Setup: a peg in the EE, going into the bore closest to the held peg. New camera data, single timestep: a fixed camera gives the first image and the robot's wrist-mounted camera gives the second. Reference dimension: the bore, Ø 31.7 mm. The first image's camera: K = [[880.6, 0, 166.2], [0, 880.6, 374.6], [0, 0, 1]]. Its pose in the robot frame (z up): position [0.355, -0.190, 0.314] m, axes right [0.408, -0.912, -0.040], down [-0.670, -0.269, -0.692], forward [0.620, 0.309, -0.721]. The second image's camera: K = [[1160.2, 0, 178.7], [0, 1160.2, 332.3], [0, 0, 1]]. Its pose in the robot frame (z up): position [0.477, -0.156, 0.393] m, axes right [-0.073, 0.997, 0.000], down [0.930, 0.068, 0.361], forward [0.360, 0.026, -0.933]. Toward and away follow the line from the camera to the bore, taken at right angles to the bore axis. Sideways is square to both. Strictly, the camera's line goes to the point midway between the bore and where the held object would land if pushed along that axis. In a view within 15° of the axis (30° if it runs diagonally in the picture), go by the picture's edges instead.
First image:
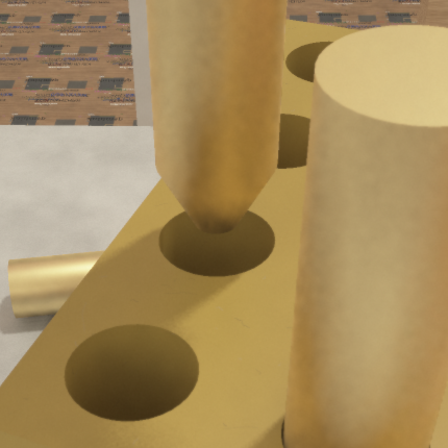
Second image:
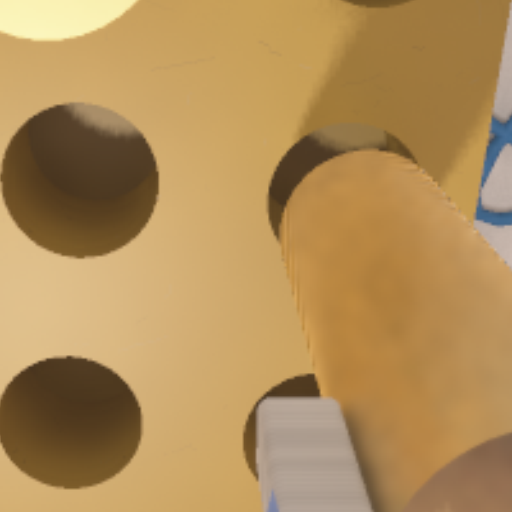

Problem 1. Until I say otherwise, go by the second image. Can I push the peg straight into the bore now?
Yes. It's lined up and straight, so guide it straight in.
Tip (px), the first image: (216, 220)
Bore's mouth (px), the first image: (216, 239)
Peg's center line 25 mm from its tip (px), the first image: (216, 137)
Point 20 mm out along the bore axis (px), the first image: (216, 176)
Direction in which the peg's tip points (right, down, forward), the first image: [0.04, 0.69, 0.72]
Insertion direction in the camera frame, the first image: [0.04, 0.69, 0.72]
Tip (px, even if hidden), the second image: (350, 207)
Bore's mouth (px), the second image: (346, 201)
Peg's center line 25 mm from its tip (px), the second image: (370, 244)
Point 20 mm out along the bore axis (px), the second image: (360, 228)
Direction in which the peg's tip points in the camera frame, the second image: [0.00, -0.36, 0.93]
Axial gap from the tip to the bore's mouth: 0.66 cm
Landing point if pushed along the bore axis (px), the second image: (346, 199)
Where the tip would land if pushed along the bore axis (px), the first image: (216, 240)
